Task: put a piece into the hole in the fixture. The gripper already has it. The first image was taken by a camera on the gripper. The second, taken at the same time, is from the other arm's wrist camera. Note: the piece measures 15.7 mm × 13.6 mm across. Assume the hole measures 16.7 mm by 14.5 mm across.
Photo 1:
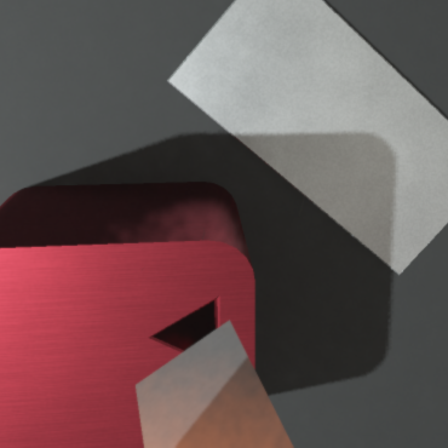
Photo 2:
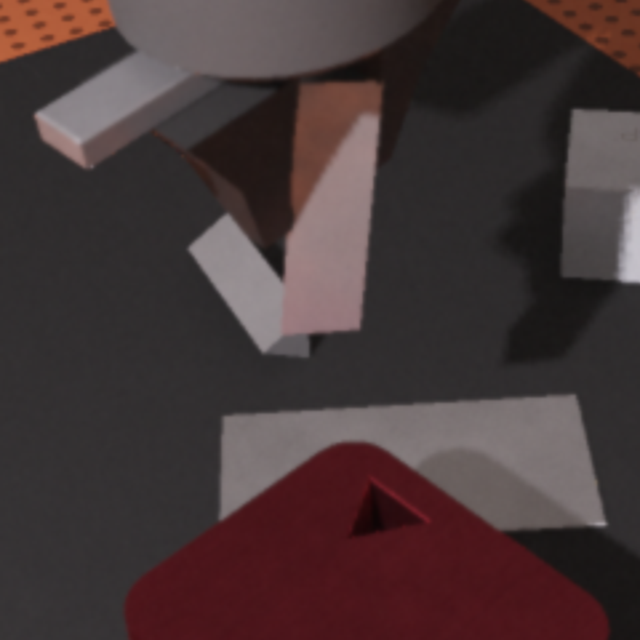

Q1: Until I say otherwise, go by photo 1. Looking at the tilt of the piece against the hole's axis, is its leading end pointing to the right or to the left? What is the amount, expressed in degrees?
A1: Left, 10°

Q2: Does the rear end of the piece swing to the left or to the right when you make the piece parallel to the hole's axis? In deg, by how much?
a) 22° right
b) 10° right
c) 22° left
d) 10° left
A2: d

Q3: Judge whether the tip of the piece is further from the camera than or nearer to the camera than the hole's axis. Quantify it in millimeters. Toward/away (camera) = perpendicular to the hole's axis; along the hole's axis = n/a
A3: Nearer, 17.5 mm

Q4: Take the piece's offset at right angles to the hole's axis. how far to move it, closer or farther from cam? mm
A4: farther, 17.5 mm

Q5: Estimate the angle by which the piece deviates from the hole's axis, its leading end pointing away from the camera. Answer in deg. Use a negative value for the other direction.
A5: 1
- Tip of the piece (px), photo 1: (199, 374)
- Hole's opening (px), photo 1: (196, 334)
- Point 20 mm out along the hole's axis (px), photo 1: (197, 390)
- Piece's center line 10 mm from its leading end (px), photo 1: (214, 417)
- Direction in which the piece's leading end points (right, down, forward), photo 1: [-0.29, -0.21, 0.94]
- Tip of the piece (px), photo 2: (315, 319)
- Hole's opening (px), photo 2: (382, 511)
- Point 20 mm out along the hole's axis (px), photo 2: (379, 442)
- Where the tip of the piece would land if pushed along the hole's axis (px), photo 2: (326, 467)
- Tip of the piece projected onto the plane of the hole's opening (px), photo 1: (196, 260)

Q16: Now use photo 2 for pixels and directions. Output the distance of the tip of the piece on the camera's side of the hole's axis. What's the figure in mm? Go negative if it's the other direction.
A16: -13.5

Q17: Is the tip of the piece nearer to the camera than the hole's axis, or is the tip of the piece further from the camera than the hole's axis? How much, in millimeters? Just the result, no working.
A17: Further, 13.5 mm

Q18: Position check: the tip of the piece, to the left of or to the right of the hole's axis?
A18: Left

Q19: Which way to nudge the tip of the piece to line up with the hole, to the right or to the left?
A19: Right
